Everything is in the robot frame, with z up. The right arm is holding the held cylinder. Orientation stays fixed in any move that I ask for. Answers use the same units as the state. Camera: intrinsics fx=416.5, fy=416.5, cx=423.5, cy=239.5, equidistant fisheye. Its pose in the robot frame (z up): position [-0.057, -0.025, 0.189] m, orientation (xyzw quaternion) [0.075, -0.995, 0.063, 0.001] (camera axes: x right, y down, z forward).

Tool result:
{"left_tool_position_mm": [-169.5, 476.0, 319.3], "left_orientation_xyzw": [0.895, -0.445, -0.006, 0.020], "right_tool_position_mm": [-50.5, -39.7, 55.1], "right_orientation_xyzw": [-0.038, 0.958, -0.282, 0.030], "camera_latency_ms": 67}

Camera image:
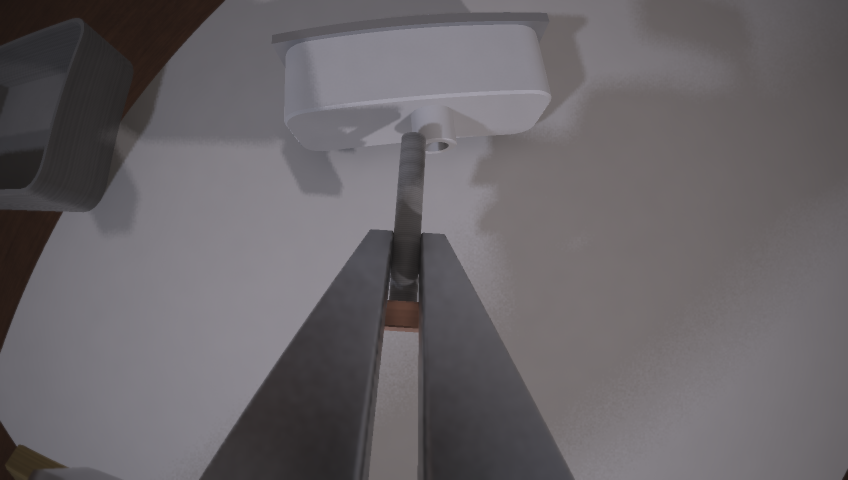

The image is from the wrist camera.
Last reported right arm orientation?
[-0.038, 0.958, -0.282, 0.030]

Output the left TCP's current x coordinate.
-169.5
